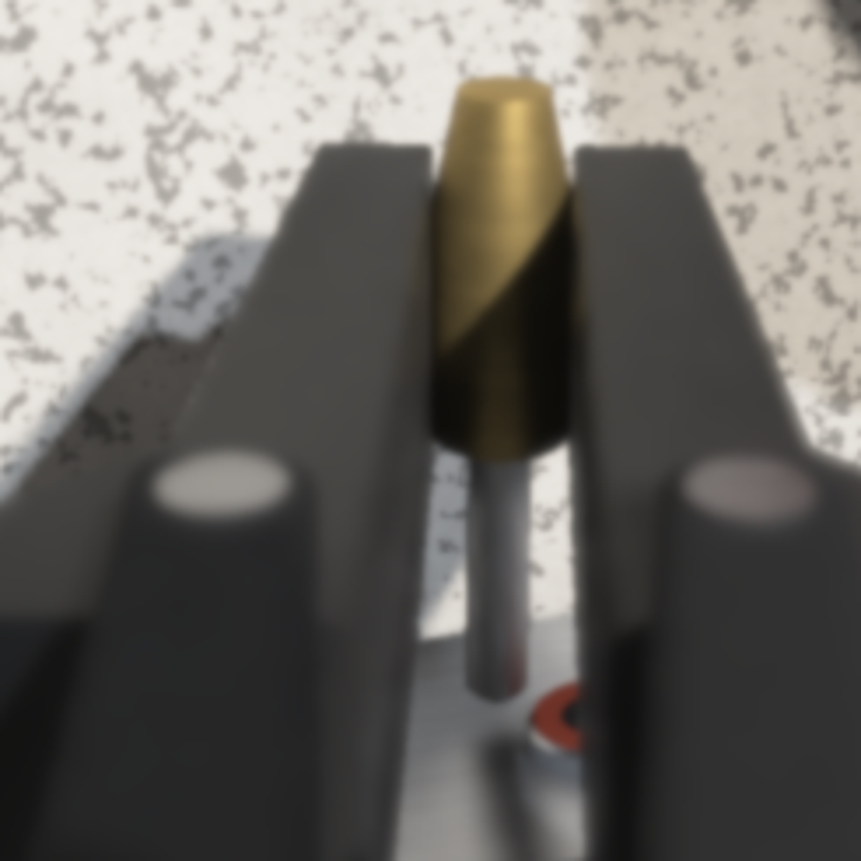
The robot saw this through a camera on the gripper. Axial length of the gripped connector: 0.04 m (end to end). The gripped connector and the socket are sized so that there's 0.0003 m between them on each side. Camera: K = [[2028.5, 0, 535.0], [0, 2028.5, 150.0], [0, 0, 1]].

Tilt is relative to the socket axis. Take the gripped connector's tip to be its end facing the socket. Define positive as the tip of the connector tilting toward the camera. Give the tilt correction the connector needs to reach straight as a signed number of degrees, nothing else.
2
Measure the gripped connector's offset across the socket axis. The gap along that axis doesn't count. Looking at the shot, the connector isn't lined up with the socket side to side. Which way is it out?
Left
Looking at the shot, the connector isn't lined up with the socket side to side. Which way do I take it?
Right
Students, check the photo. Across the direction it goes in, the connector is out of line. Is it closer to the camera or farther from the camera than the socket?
Farther
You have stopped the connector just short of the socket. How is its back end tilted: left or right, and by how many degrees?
Right, 5°
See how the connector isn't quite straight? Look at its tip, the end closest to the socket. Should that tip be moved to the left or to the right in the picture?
Right
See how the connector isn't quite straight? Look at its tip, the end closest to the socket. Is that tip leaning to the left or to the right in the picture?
Left
